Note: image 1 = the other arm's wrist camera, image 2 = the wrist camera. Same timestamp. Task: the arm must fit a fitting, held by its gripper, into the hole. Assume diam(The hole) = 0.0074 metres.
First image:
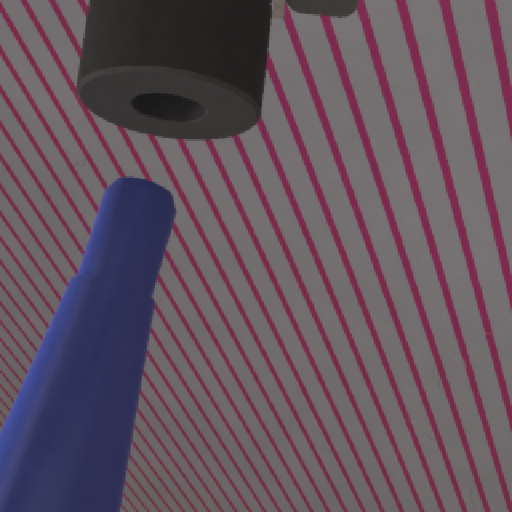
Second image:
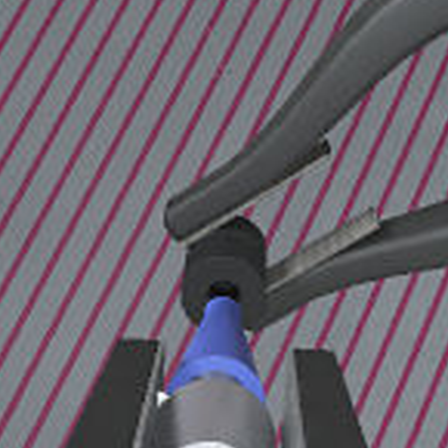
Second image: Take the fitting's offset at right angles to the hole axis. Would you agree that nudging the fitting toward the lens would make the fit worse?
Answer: Yes
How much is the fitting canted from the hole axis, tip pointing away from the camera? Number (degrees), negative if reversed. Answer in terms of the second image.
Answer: 10
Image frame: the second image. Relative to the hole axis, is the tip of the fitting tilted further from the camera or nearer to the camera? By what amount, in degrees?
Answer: 10° further
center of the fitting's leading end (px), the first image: [144, 190]
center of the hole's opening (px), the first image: [168, 108]
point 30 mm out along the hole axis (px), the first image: [129, 413]
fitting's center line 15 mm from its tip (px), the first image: [98, 338]
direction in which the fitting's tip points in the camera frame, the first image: [0.23, -0.92, 0.32]
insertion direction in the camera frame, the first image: [0.10, -0.97, 0.21]
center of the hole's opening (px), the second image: [223, 296]
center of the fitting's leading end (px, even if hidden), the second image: [222, 311]
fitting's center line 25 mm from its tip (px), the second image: [218, 358]
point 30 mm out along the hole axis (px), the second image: [217, 378]
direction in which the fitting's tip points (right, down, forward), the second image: [-0.01, -0.10, 1.00]
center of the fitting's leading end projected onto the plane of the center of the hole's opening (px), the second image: [224, 290]
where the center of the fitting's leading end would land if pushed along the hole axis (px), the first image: [155, 103]
